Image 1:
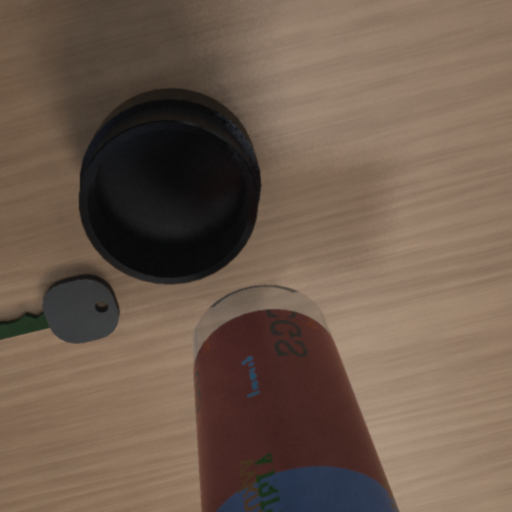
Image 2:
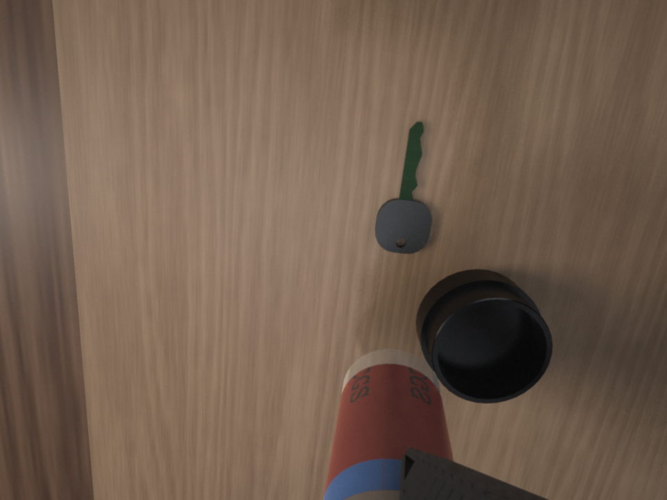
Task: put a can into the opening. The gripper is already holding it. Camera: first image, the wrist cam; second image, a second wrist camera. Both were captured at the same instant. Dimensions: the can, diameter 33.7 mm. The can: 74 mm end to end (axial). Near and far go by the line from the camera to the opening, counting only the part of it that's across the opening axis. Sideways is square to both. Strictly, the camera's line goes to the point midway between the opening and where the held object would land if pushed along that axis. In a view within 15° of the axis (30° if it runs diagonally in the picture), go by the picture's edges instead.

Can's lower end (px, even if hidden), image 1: (259, 336)
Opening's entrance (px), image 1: (169, 206)
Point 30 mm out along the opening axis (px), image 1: (163, 269)
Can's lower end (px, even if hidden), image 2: (390, 388)
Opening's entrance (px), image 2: (491, 353)
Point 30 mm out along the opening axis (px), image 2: (524, 406)
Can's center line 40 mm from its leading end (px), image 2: (391, 479)
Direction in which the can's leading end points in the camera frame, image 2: [0.13, -0.29, 0.95]
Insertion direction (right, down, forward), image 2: [0.04, -0.28, 0.96]
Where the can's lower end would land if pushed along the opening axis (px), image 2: (388, 374)
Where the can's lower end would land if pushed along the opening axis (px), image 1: (256, 316)

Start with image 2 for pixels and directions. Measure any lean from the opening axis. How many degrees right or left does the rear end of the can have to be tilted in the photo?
5° right.

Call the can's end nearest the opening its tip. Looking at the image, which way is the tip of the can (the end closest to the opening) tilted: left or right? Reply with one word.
right

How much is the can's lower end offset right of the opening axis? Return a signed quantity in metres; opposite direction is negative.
-0.0380

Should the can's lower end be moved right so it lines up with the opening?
Yes

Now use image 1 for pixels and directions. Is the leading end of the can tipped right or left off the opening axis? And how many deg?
Left, 2°

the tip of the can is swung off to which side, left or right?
left

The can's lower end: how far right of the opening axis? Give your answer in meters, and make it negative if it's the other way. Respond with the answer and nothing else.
0.0199

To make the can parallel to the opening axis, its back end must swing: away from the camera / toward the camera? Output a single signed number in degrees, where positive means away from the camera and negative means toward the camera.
-5
